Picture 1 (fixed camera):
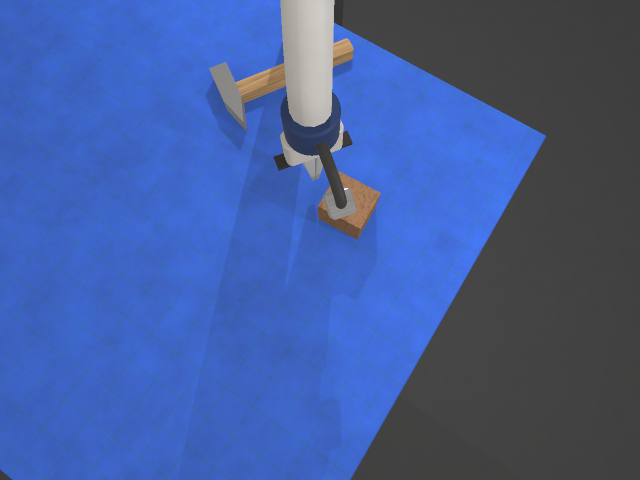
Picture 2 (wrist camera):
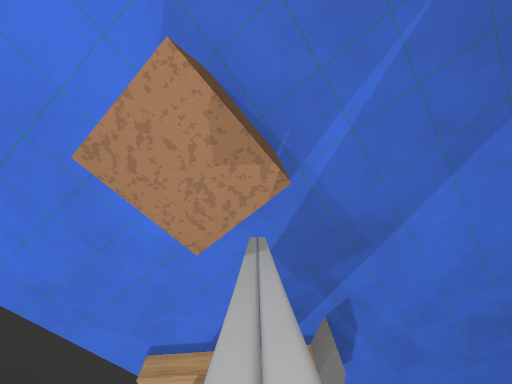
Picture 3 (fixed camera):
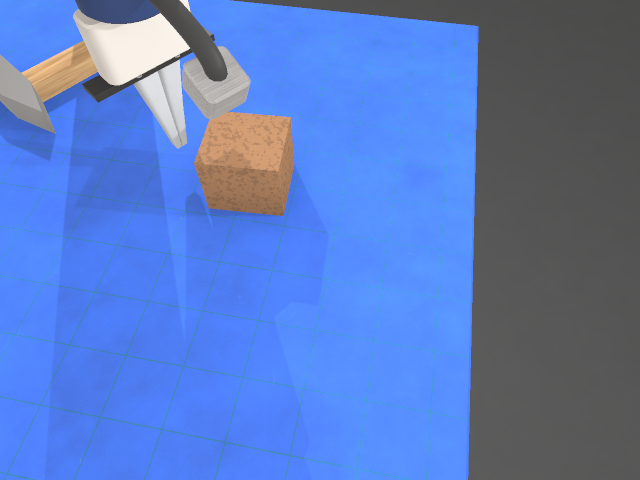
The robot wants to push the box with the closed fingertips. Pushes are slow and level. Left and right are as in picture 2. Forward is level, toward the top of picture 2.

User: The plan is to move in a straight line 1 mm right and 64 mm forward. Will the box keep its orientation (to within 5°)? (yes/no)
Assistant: no

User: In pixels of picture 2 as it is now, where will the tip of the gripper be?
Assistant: (258, 152)

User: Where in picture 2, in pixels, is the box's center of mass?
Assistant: (202, 154)

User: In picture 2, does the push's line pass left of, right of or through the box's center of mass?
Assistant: Right of it

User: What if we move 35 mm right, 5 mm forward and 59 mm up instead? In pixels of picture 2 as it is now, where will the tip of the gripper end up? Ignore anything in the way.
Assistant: (342, 320)

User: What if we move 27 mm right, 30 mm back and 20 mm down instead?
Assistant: (288, 254)
